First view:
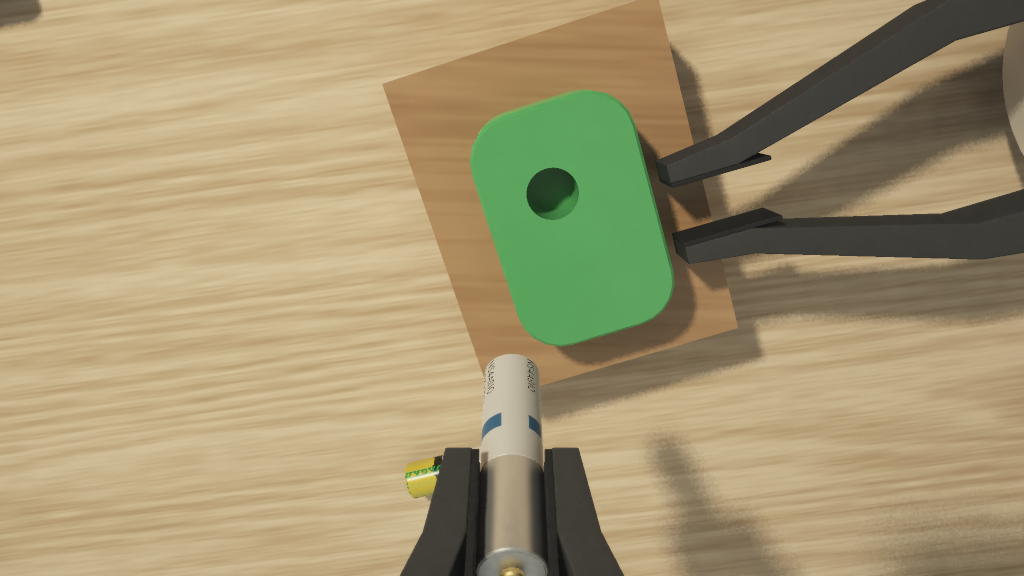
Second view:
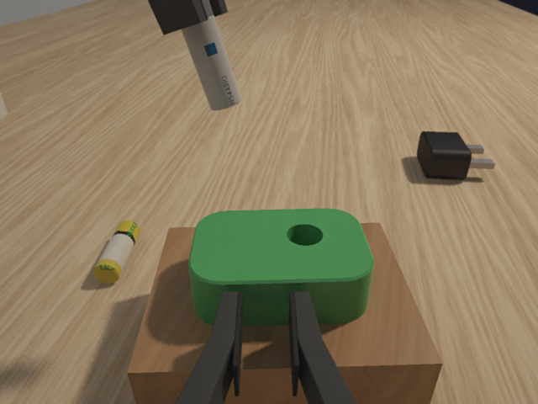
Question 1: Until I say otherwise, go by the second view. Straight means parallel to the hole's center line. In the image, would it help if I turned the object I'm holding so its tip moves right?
No
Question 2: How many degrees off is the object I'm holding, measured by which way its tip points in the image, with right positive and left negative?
17°
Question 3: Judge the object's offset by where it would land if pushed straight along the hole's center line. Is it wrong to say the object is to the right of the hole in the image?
Yes
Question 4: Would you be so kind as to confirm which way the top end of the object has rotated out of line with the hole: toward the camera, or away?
Away
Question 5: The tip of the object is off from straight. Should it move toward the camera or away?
away
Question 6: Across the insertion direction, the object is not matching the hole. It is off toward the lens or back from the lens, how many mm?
Back from the lens, 17 mm.
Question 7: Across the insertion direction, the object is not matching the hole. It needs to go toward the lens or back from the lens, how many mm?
Toward the lens, 17 mm.
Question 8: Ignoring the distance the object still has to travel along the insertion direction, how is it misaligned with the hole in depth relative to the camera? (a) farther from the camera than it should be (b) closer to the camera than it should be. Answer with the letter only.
a
